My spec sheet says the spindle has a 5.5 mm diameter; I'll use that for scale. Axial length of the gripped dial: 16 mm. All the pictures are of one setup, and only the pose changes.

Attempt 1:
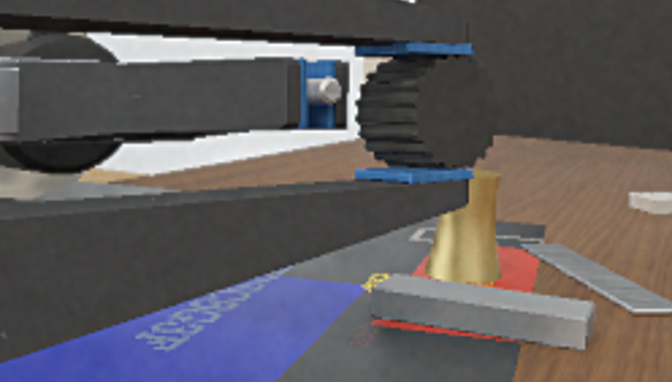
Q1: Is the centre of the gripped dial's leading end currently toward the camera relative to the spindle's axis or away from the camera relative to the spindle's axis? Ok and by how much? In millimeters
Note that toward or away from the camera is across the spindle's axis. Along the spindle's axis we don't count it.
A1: Toward, 3 mm
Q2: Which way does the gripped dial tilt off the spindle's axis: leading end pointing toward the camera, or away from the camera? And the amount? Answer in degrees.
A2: 0.0°
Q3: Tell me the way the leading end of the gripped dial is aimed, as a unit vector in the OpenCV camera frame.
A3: [-0.67, 0.01, 0.74]

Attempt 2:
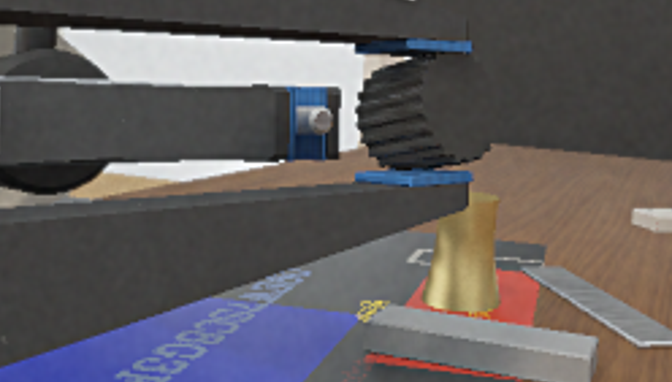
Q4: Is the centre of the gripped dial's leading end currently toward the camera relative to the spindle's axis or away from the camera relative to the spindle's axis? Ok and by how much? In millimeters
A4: Away, 3 mm
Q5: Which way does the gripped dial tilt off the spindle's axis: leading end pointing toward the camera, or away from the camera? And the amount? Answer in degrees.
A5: Toward, 4.6°
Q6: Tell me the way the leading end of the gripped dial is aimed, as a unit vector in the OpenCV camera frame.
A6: [-0.72, 0.16, 0.67]

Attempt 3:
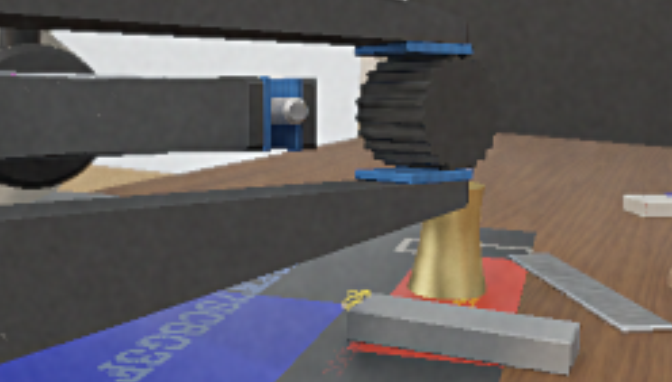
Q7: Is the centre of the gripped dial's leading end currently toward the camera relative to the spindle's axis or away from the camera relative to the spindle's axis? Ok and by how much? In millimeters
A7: Away, 7 mm
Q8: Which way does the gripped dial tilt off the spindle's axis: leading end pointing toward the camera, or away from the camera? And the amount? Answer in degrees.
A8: Toward, 5.2°
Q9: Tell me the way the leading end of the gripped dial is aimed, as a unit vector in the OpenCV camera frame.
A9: [-0.74, -0.02, 0.68]

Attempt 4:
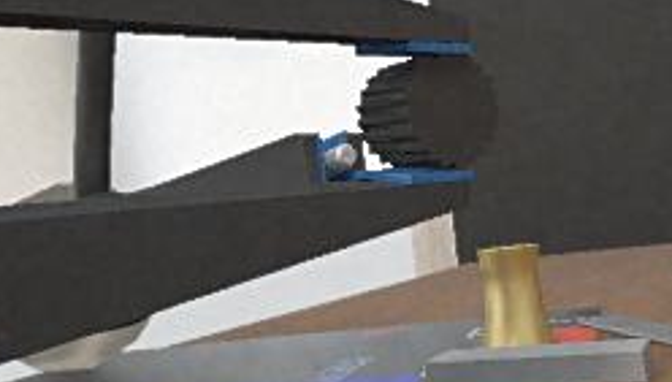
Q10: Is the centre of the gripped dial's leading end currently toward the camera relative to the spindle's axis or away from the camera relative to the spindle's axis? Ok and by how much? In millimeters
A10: Toward, 8 mm
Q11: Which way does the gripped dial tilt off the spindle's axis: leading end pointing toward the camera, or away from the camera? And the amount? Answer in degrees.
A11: Away, 6.2°
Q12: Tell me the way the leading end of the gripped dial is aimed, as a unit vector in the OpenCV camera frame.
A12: [-0.59, 0.09, 0.80]

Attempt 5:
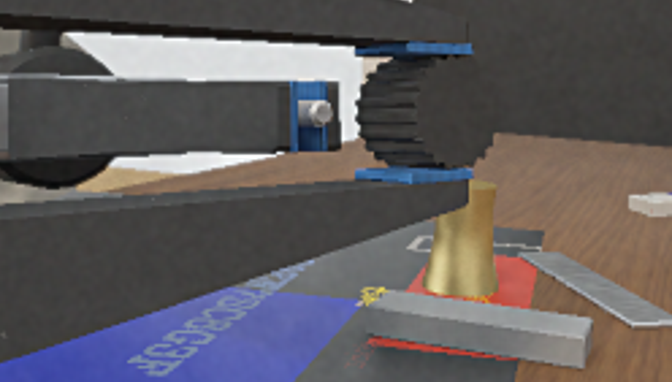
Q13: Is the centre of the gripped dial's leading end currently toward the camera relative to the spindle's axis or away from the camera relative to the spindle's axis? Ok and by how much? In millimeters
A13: 0 mm
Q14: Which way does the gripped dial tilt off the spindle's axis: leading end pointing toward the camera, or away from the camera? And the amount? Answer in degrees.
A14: 0.0°
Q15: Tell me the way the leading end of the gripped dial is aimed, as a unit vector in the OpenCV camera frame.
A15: [-0.67, 0.01, 0.74]

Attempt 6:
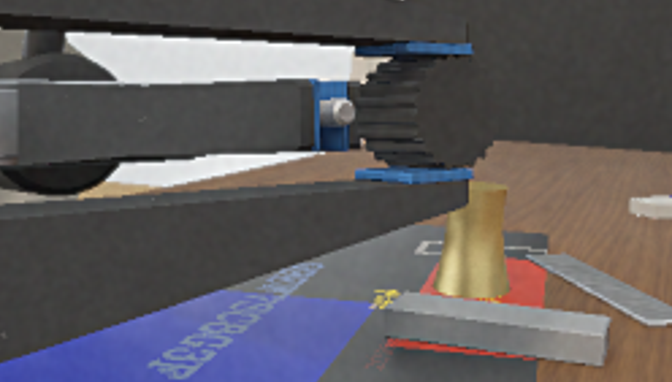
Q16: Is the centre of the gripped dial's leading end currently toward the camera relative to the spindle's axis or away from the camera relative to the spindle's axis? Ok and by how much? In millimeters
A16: Toward, 4 mm
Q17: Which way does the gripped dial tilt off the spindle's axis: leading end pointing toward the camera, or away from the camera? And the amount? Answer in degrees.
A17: Away, 1.0°
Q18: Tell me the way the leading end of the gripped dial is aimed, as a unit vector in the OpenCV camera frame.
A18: [-0.67, 0.01, 0.74]

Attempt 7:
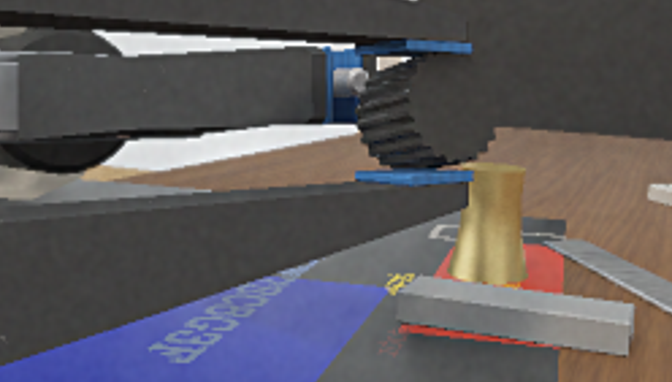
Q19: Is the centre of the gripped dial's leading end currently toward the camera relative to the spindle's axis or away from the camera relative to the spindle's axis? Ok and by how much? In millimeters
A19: Away, 1 mm
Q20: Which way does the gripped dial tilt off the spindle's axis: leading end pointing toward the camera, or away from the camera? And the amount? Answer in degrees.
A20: Away, 4.0°
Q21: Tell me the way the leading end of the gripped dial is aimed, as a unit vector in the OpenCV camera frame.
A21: [-0.61, 0.16, 0.78]

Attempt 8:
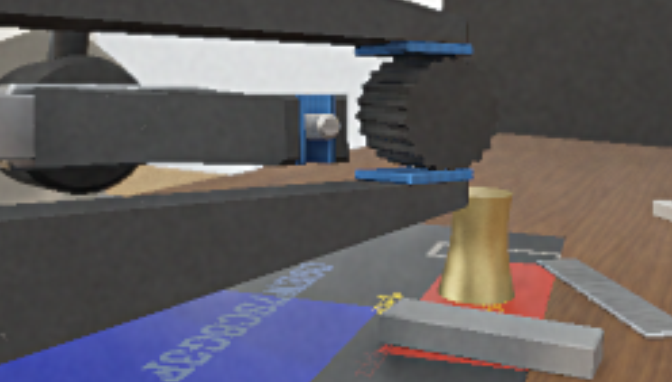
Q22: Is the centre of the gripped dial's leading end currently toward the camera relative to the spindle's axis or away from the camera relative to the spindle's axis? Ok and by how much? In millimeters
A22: 0 mm
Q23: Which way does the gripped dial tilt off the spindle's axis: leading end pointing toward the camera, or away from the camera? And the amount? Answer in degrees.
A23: Away, 4.7°
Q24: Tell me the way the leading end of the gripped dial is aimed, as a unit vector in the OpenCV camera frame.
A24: [-0.57, -0.05, 0.82]
